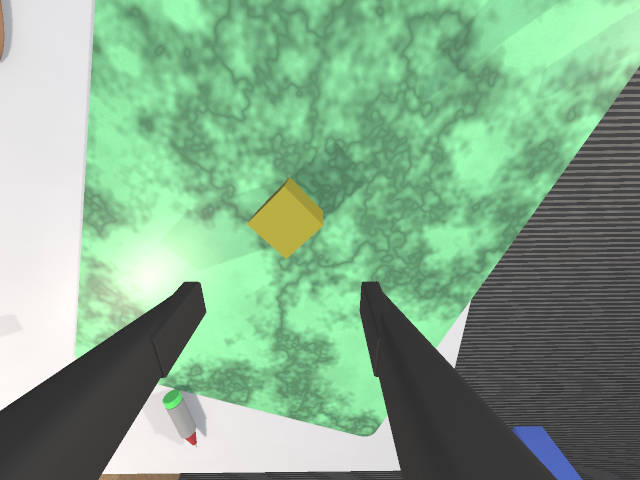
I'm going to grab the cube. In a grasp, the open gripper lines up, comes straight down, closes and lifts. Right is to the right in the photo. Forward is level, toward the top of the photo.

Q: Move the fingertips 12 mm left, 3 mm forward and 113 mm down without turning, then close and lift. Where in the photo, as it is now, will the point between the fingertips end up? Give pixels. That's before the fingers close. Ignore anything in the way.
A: (285, 213)

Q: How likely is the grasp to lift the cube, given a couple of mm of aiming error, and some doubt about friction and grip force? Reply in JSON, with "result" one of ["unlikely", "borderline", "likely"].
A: {"result": "likely"}
